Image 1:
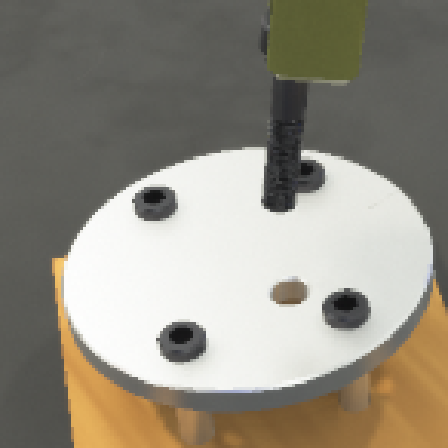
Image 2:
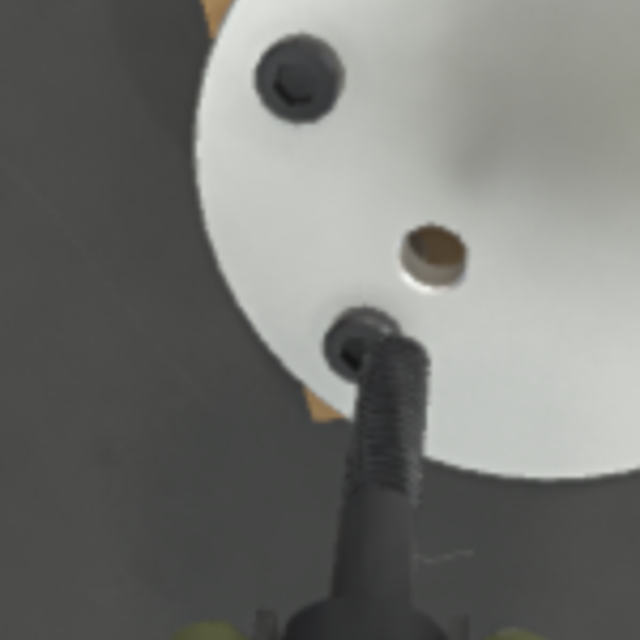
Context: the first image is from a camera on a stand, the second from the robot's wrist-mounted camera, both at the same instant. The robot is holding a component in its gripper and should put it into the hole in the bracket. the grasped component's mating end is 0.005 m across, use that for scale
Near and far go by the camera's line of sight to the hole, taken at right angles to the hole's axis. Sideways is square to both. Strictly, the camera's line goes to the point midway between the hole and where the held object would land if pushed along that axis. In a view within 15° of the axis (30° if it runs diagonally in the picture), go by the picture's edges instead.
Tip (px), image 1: (278, 204)
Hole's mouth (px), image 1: (289, 290)
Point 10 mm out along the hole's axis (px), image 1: (283, 238)
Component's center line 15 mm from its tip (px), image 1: (287, 111)
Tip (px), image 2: (396, 358)
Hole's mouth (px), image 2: (432, 258)
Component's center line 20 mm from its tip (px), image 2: (372, 580)
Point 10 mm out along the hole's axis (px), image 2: (411, 317)
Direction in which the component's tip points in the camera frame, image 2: [-0.04, -0.59, 0.81]
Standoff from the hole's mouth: 16.3 mm
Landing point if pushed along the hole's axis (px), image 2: (432, 256)
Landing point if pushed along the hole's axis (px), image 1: (288, 290)
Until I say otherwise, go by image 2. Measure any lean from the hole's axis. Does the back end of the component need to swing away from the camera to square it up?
No
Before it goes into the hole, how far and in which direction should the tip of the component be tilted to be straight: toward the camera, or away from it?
8° away from the camera
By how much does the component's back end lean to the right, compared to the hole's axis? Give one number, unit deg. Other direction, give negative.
9
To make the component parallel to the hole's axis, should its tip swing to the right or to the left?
Right
